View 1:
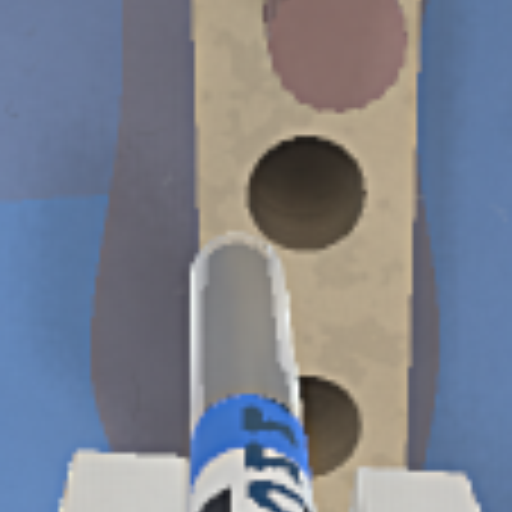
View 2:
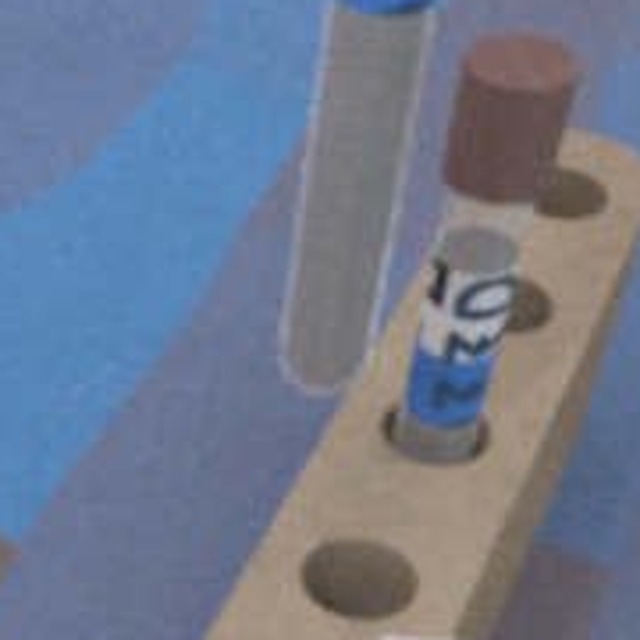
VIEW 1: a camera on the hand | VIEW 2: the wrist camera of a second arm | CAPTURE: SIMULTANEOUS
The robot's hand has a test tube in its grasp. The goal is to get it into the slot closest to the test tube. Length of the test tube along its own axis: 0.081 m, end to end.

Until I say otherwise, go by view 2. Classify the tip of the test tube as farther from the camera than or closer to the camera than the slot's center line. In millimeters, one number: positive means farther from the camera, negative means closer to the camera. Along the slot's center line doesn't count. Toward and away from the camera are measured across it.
2

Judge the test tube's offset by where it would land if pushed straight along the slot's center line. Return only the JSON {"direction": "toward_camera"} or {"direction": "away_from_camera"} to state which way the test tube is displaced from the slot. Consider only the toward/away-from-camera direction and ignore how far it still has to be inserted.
{"direction": "away_from_camera"}

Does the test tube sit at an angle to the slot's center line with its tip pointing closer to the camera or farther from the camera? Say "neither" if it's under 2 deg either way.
neither
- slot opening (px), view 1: (306, 194)
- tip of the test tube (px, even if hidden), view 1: (236, 265)
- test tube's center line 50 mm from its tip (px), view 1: (251, 506)
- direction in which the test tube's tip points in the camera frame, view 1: [-0.03, -0.50, 0.86]
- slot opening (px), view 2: (359, 578)
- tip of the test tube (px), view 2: (318, 386)
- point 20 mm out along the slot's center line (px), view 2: (389, 432)
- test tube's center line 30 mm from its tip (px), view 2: (364, 105)
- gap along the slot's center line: 22 mm
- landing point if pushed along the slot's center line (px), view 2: (291, 552)
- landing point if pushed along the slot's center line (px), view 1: (231, 190)

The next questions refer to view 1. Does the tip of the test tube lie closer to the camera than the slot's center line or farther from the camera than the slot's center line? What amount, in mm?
closer, 1 mm
